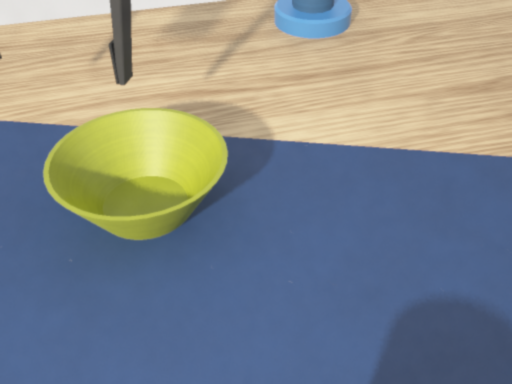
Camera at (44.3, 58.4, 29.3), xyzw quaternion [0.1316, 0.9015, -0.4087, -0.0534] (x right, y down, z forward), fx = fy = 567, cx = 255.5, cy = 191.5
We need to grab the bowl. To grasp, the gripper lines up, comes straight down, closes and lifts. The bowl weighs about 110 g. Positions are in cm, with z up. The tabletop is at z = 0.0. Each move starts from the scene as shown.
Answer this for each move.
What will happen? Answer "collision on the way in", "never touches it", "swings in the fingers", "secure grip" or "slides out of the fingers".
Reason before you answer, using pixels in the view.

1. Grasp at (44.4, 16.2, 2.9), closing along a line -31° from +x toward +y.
Open fingertips: (61, 103) and (177, 120)
Their height above the table: 2.9 cm
Way in: clear.
Between the pads: nothing. They close 0.5 cm to the side of it.
Answer: never touches it

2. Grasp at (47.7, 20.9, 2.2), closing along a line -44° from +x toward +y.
Open fingertips: (32, 139) and (138, 177)
Their height above the table: 2.2 cm
Way in: clear.
The fingers overlap it by 2.5 cm from their tips.
Width at the pads: 2.2 cm
Once gripped, the pads press on it about 20° from head-on.
Weight: about 110 g
Center of mass: (142, 185), 5.4 cm horizontally from the middle of where it's gripped
That's more twist than the pads can resist.
Answer: swings in the fingers
